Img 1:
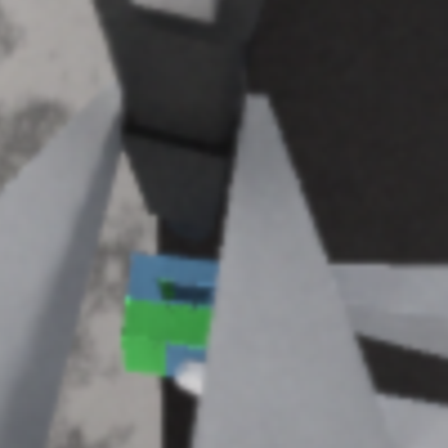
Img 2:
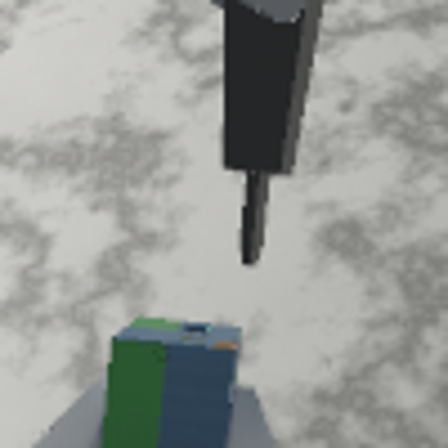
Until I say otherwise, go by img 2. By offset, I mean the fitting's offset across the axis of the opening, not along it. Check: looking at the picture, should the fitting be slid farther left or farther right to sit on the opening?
Farther left
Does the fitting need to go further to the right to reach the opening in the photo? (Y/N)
N
